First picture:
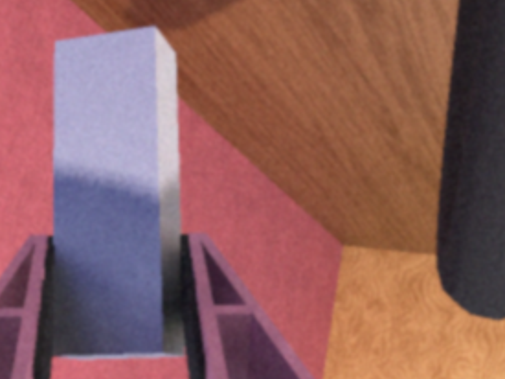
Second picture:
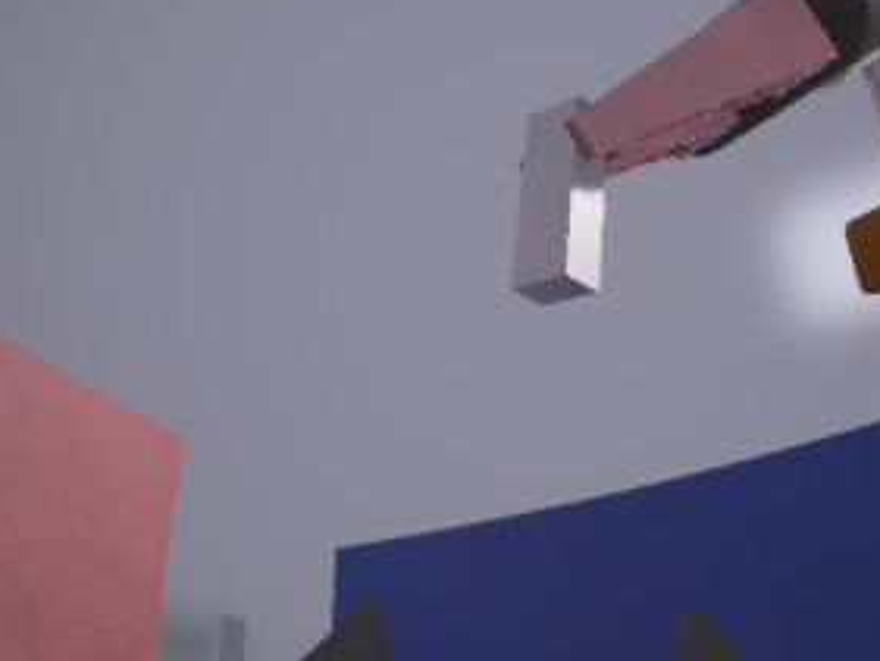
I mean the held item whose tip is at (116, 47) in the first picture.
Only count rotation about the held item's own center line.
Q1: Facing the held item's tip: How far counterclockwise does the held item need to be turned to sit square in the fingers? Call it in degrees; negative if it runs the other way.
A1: 19
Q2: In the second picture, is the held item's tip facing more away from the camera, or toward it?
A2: Toward
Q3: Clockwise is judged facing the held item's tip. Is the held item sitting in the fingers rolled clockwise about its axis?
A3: Yes
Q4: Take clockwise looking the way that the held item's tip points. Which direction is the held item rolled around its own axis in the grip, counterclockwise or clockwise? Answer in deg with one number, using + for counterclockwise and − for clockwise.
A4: 19
